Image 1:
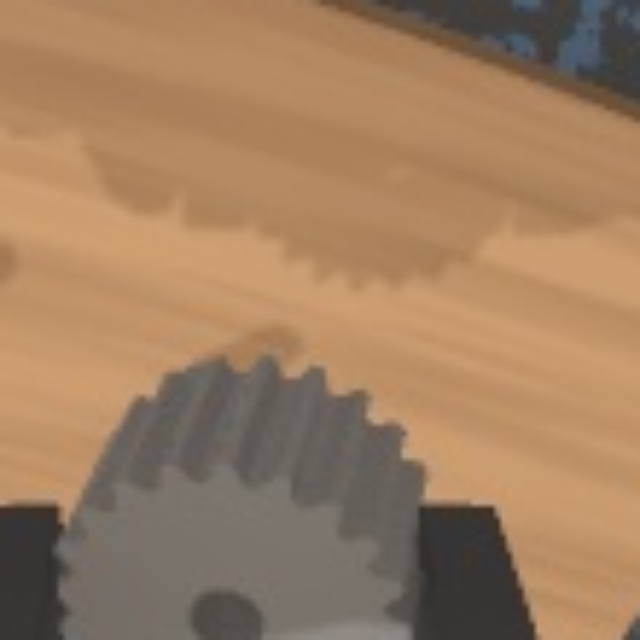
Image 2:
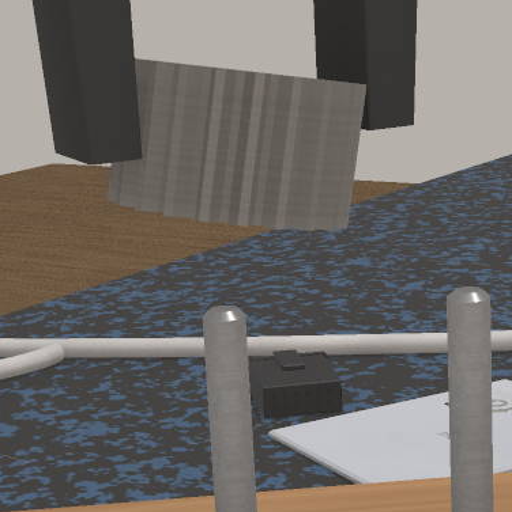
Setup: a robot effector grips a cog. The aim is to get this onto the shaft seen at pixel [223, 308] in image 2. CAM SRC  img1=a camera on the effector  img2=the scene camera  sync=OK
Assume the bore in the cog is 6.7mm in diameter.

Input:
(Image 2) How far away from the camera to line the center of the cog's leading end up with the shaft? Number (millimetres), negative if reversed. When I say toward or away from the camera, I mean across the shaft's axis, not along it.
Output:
22.3

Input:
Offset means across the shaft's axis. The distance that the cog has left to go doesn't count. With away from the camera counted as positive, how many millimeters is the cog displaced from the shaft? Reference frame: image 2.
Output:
-22.3 mm

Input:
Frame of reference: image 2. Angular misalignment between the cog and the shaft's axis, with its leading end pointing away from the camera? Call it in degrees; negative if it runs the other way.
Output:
-5

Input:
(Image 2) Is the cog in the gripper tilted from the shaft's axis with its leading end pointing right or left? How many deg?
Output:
10 degrees left
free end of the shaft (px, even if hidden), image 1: (196, 566)
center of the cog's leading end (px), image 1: (265, 502)
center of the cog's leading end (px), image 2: (227, 212)
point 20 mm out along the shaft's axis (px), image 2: (215, 176)
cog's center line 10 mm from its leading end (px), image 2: (236, 136)
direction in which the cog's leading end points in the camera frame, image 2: [-0.11, 0.98, 0.19]
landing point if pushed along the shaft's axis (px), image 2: (235, 346)
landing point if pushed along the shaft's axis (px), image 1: (263, 403)
